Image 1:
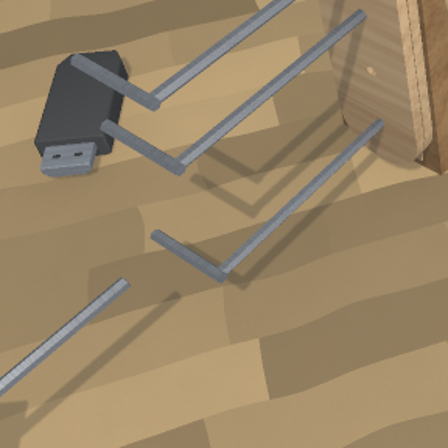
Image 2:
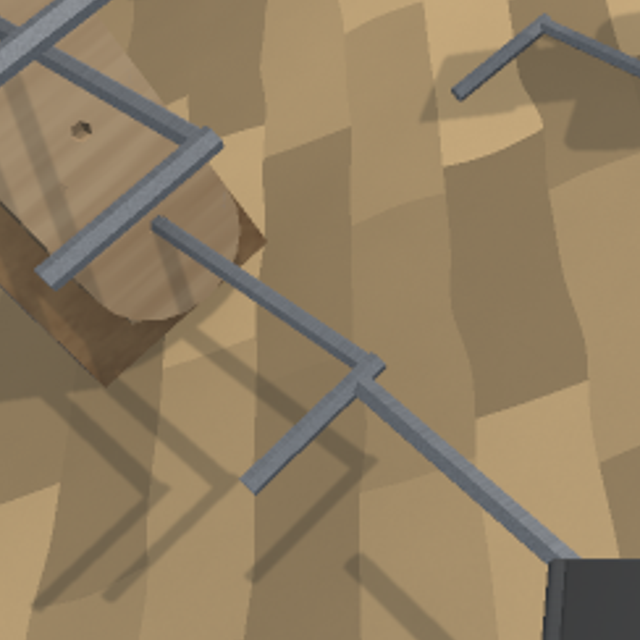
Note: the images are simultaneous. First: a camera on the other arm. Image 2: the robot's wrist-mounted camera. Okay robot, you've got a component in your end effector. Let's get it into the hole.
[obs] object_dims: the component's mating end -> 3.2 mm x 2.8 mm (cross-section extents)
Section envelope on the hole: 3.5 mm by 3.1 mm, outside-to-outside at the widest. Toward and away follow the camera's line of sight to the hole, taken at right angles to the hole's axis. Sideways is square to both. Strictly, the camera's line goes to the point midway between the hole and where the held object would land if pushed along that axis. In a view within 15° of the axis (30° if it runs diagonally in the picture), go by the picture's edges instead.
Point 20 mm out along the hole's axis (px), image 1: (322, 114)
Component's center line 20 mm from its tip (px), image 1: (50, 344)
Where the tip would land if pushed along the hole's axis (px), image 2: (75, 185)
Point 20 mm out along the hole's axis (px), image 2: (140, 169)
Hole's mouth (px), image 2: (81, 131)
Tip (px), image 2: (363, 386)
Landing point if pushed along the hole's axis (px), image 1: (357, 78)
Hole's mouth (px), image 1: (371, 71)
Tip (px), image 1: (126, 281)
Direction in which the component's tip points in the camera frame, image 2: [-0.66, -0.48, 0.58]
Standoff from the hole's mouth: 81 mm
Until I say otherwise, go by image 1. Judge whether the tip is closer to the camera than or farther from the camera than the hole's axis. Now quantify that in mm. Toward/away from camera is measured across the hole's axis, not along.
9 mm farther
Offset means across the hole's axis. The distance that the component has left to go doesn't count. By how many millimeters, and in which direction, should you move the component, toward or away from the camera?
9 mm toward the camera
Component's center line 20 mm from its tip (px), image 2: (459, 470)
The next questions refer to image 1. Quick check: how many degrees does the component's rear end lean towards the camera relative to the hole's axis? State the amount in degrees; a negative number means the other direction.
-5
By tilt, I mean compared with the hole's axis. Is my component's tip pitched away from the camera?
No.
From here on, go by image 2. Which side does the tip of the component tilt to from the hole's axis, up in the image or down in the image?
Up
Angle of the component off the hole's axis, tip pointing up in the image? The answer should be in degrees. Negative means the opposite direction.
+4
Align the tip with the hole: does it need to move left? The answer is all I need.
No
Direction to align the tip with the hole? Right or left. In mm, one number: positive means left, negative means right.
-3
